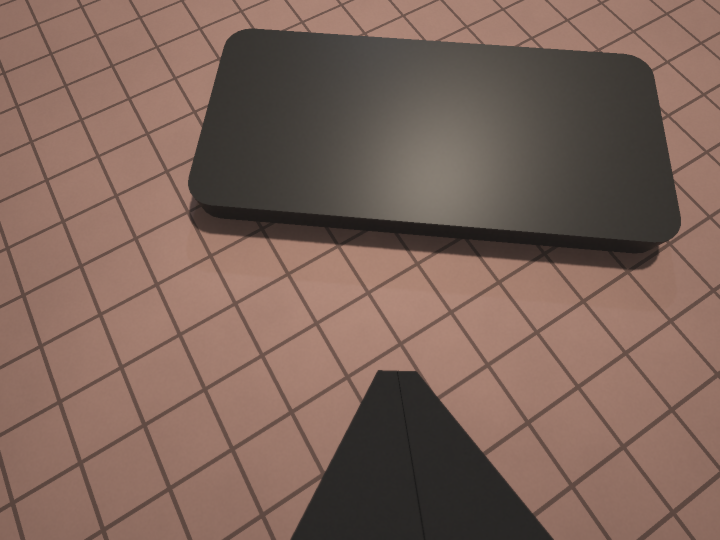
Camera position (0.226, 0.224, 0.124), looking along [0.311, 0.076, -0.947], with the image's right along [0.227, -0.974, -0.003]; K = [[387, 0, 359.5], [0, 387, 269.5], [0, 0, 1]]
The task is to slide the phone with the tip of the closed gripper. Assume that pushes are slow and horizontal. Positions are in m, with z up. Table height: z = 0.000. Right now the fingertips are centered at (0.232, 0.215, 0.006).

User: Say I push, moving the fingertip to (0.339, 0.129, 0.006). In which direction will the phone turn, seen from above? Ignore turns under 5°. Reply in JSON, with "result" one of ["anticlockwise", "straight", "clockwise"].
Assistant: {"result": "anticlockwise"}

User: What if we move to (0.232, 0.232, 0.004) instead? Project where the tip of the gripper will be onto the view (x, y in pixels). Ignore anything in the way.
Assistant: (341, 373)
